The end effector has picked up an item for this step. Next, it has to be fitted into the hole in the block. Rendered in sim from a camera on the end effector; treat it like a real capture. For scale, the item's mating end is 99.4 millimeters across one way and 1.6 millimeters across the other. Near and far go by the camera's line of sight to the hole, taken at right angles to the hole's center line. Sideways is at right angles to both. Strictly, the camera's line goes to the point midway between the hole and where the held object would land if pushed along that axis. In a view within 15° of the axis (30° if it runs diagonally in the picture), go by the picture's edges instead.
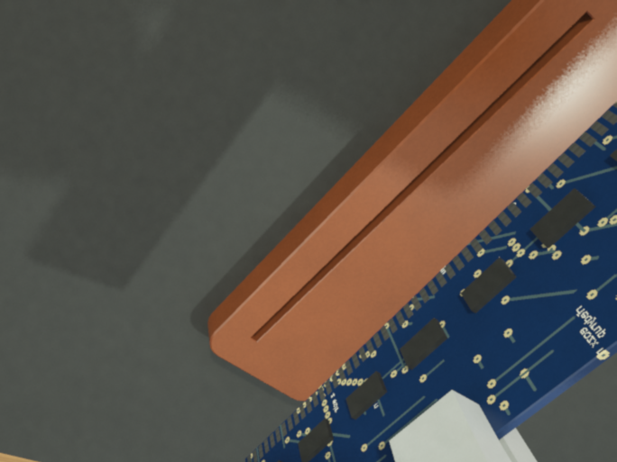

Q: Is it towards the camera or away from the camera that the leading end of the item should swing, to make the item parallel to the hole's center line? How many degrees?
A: 2 deg towards

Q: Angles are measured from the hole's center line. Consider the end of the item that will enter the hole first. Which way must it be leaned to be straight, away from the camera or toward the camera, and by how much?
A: Toward the camera, 2°

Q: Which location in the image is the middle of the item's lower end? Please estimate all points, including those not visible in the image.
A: (409, 304)

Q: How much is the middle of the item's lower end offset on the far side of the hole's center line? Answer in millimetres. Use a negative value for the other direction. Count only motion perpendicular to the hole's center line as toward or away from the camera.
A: -6

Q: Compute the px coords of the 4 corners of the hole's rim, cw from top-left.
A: (255, 333), (577, 21), (584, 28), (261, 337)

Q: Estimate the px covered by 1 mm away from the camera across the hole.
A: 3.6

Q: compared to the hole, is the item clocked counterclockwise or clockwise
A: counterclockwise

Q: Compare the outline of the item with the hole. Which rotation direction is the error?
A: Counterclockwise

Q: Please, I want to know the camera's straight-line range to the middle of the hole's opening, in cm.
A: 17.1 cm

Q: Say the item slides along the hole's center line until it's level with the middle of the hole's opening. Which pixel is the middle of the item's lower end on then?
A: (357, 201)

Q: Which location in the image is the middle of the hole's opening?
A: (394, 204)

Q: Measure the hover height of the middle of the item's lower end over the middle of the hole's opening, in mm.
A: 41

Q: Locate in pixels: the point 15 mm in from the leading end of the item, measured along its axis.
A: (434, 354)
